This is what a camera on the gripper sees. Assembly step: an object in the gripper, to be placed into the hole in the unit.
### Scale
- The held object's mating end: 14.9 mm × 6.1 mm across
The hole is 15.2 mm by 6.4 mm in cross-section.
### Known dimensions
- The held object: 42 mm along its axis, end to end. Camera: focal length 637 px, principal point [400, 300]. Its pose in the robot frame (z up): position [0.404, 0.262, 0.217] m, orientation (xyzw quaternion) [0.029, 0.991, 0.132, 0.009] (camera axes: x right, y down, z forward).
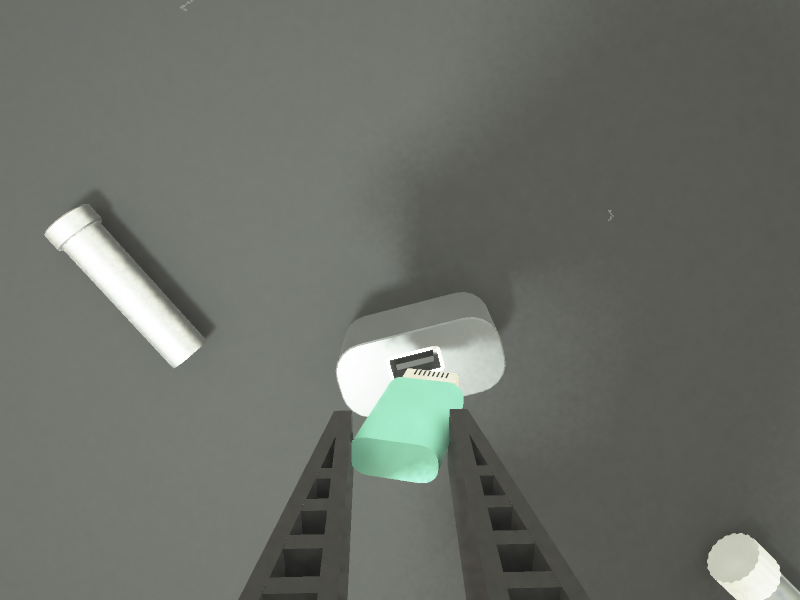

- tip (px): [433, 380]
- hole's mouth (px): [415, 363]
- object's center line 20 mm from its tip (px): [416, 413]
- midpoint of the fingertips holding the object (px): [400, 437]
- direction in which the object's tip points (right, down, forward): [0.26, -0.31, 0.91]
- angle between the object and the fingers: 18 degrees
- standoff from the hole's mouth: 17.8 mm
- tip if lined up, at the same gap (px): [415, 386]
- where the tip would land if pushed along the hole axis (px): [430, 358]
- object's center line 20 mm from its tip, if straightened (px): [436, 410]
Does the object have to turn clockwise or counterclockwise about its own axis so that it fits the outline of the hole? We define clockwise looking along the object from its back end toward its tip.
counterclockwise
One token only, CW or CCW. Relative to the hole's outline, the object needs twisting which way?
CCW
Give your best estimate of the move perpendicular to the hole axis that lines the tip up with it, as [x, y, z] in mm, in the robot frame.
[4.9, 1.6, 0.0]
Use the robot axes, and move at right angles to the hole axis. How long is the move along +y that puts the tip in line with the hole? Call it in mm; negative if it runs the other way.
+1.6
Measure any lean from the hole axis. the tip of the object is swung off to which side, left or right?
right
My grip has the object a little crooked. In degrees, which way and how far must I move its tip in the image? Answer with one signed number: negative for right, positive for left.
15°
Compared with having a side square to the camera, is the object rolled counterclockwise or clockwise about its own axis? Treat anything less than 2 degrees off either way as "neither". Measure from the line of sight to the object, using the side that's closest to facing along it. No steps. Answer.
counterclockwise
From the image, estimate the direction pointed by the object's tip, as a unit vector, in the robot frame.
[-0.25, -0.04, -0.97]
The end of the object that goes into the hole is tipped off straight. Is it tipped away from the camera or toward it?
toward
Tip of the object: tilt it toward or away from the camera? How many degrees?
Away, 2°
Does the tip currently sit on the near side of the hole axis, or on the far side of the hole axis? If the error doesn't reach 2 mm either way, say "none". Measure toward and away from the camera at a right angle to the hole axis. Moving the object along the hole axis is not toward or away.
none
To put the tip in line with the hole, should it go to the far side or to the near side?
far side
